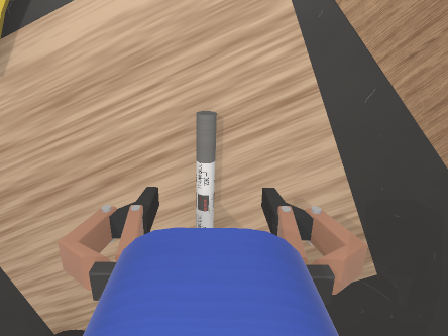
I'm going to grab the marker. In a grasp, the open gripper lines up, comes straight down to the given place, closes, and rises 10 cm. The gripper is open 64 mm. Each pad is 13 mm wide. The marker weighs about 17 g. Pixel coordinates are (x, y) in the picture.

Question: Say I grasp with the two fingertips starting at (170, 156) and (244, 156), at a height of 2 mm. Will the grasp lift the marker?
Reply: Yes
